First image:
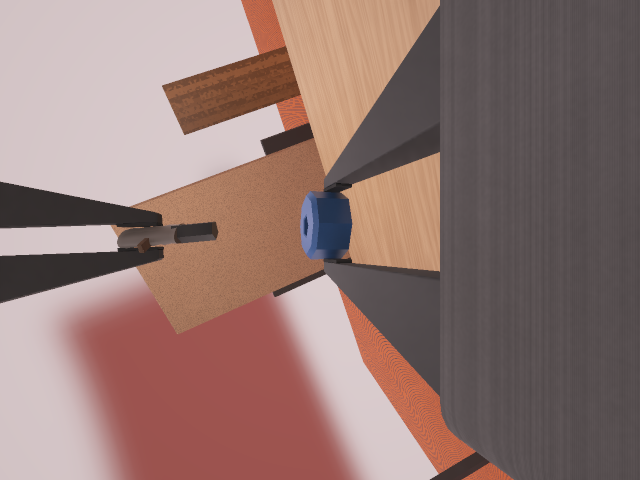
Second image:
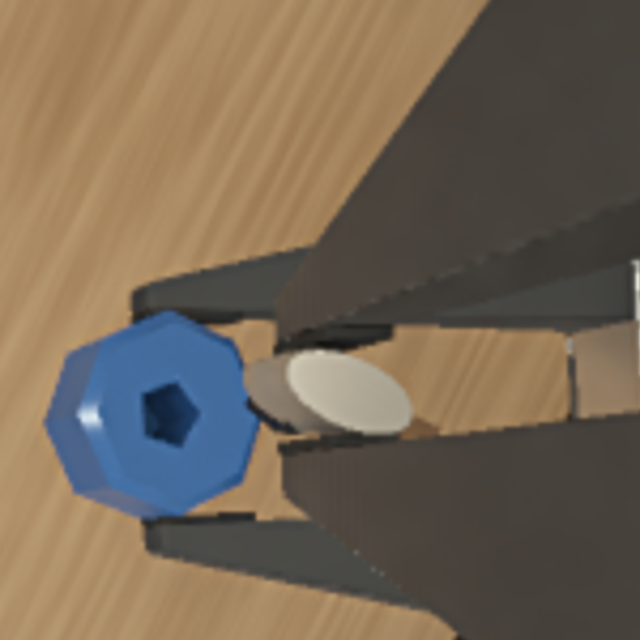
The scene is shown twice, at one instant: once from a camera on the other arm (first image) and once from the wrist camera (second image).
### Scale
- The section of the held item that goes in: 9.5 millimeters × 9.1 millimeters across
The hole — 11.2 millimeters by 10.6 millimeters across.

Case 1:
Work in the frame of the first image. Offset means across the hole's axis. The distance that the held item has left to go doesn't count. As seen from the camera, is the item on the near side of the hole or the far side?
far
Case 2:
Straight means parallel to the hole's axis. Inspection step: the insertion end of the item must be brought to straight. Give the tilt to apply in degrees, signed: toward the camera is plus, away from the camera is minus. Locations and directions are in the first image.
-19°
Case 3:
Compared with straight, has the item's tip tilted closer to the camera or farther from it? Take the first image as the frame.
Closer to the camera.
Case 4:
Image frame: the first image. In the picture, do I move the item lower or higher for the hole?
Move it higher in the picture.
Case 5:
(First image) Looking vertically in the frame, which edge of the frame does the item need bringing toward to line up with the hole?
The top edge
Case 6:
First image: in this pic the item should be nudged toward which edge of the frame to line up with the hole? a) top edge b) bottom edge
a
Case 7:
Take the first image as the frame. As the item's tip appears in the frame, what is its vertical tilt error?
Tip tilted up
